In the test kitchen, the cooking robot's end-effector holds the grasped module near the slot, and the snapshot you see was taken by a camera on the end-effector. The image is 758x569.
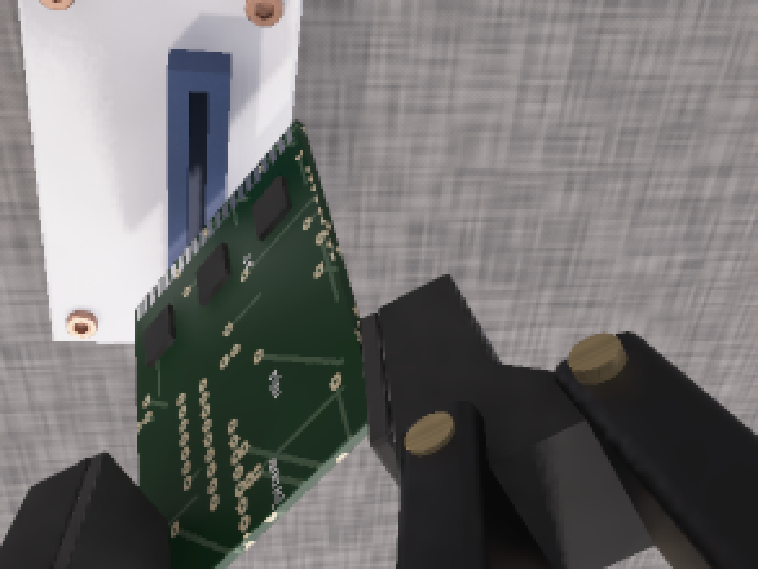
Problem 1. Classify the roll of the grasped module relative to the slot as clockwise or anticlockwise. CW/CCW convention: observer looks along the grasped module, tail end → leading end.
clockwise
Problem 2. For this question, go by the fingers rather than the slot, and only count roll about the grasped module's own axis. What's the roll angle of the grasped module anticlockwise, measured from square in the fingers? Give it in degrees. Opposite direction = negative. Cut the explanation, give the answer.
21
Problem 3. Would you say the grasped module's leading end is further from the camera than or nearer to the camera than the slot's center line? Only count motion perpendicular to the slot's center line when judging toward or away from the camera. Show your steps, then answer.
Leading end at (214, 221), slot at (196, 217)
Gap along the axis ≈ 3.4 mm
Pushed straight in, it lands at (214, 208)
Its miss has a component of 9.0 px nearer to the camera
Scale that way ≈ 5.15 px/mm
Offset = 9.0 / 5.15 = 1.7 mm
Final answer: nearer
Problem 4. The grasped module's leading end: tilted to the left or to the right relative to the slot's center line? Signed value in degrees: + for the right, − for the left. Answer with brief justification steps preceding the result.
Leading end at (214, 221)
50 mm back along its center line: (248, 466)
If it were straight, that would be at (210, 467)
The difference has a component of 37.9 px to the right
At about 8.6 px/mm, that's 37.9 / 8.6 = 4.4 mm
Its tail end leans asin(4.4 / 50) = 5° that way, so its leading end points to the left
Final answer: -5
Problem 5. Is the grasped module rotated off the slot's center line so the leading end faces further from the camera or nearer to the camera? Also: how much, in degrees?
0°
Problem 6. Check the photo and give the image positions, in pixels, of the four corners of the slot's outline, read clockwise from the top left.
(189, 91), (208, 92), (202, 322), (186, 321)
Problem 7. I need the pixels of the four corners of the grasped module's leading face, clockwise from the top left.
(294, 119), (302, 125), (143, 312), (134, 308)
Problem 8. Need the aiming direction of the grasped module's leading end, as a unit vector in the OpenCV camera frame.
[-0.22, -0.64, 0.74]
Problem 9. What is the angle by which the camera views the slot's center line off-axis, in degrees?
35°
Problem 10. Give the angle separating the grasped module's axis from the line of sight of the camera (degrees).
36°
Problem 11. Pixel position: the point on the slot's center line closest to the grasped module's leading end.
(196, 229)
